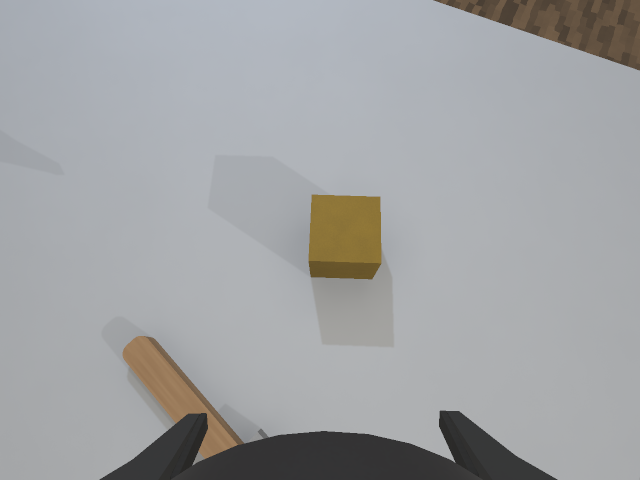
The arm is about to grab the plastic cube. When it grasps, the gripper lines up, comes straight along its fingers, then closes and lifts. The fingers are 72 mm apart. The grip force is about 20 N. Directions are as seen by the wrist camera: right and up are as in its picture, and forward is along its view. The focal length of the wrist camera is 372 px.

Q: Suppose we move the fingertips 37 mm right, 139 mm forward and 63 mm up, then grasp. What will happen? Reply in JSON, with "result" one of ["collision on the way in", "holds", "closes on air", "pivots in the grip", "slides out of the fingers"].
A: {"result": "collision on the way in"}

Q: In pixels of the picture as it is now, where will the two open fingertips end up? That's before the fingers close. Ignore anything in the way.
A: [323, 229] and [428, 228]

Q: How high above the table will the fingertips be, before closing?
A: 13 mm

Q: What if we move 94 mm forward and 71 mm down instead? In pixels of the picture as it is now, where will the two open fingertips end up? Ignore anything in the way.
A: [258, 465] and [385, 464]

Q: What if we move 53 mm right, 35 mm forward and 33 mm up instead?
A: [364, 297] and [542, 295]

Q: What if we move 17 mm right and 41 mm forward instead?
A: [277, 373] and [448, 371]

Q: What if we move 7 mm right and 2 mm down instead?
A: [230, 425] and [461, 423]
